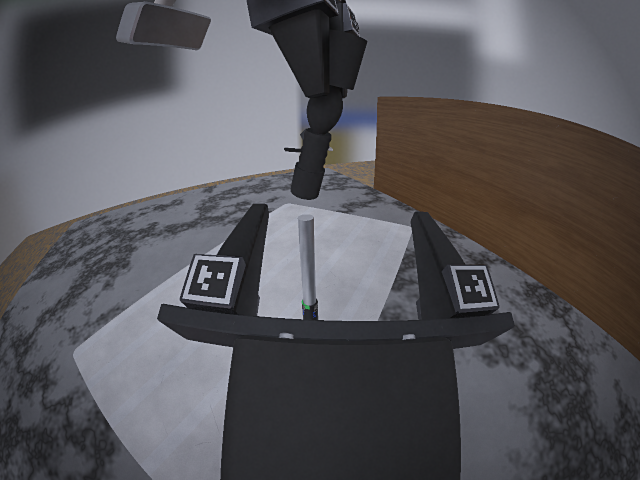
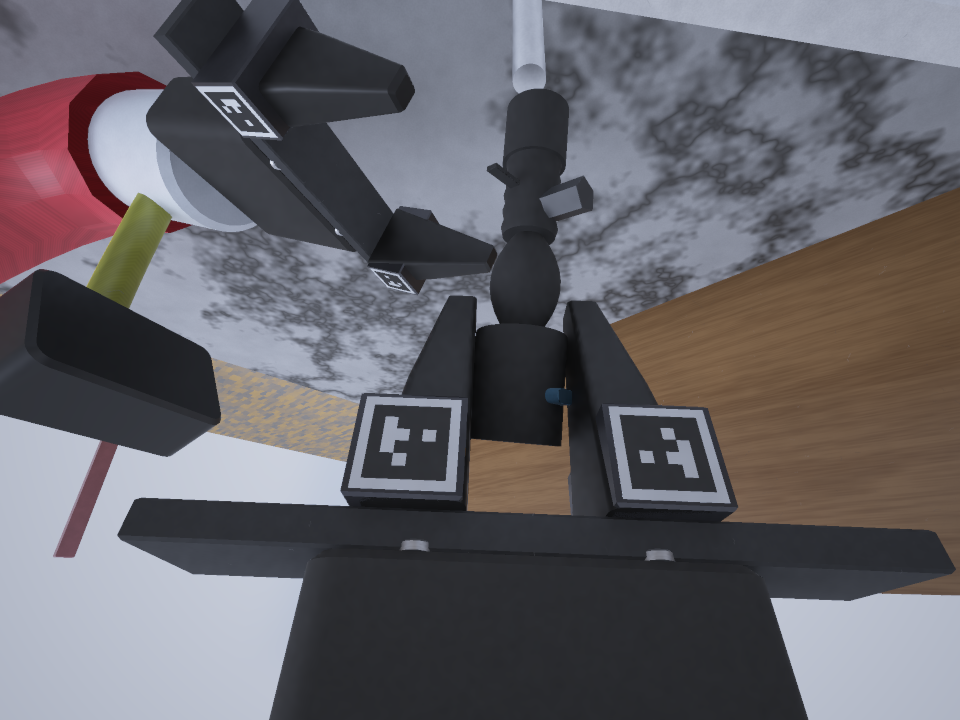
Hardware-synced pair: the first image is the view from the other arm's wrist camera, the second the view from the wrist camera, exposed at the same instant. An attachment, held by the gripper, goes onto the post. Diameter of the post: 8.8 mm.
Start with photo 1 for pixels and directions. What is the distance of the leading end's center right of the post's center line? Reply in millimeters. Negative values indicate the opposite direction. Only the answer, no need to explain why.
-0.2

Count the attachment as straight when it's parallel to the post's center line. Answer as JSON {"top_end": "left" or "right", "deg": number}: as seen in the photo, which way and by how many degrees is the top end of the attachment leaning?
{"top_end": "right", "deg": 13.3}

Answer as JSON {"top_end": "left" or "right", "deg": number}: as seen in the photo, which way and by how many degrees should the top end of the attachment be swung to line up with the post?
{"top_end": "left", "deg": 13.3}

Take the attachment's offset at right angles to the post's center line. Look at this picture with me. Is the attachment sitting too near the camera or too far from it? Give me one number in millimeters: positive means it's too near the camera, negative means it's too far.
-2.0 mm

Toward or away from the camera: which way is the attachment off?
Away from the camera

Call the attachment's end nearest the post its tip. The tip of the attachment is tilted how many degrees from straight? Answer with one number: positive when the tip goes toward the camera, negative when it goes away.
-9.9°

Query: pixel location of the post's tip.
(305, 217)

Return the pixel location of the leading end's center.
(304, 192)

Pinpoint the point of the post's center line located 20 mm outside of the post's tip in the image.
(304, 182)

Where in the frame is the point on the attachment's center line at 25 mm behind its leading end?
(314, 148)

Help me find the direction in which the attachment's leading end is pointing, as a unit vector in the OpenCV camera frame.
[-0.23, 0.76, 0.60]

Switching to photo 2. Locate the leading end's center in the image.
(538, 110)

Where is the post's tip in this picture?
(529, 80)

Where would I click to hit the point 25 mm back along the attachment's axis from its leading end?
(531, 203)

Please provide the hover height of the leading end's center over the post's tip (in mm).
13.6 mm

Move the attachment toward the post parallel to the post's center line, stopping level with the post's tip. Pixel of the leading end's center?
(536, 77)

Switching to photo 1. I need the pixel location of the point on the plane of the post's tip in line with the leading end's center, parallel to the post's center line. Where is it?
(305, 215)
